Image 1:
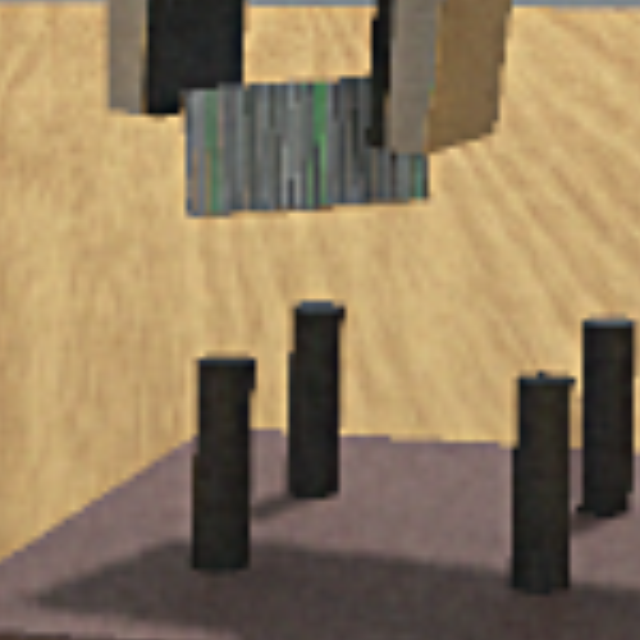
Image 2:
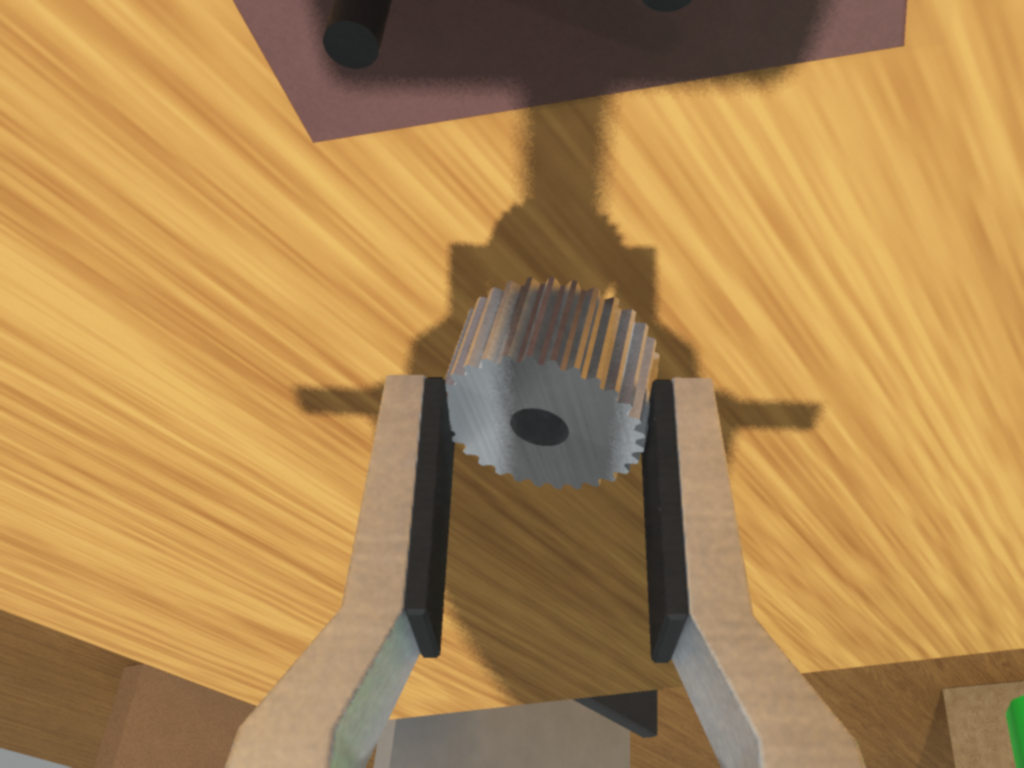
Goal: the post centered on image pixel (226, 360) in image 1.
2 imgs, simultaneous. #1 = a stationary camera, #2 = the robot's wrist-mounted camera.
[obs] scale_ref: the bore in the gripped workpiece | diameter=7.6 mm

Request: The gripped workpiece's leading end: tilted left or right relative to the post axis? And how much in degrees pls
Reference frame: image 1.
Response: 4° right
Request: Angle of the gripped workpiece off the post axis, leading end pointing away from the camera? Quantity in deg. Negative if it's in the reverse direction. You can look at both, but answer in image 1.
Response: -9
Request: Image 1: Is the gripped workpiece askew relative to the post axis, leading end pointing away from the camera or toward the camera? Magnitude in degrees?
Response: 9° toward
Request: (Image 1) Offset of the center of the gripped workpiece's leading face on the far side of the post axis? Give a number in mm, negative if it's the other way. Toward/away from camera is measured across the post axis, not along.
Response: -39.5
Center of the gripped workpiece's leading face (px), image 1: (309, 209)
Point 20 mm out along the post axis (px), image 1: (231, 194)
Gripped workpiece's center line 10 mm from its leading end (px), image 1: (305, 117)
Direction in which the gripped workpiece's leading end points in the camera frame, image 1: [0.07, 0.98, -0.18]
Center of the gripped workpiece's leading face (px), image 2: (560, 349)
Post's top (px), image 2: (351, 45)
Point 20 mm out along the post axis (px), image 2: (320, 157)
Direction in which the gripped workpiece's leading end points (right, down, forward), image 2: [0.23, -0.75, 0.62]
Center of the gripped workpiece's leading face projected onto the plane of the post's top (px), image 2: (568, 218)
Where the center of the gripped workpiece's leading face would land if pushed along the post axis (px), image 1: (302, 429)
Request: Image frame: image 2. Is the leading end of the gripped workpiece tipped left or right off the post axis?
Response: Right
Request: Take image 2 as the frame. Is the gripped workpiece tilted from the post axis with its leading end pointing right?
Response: Yes
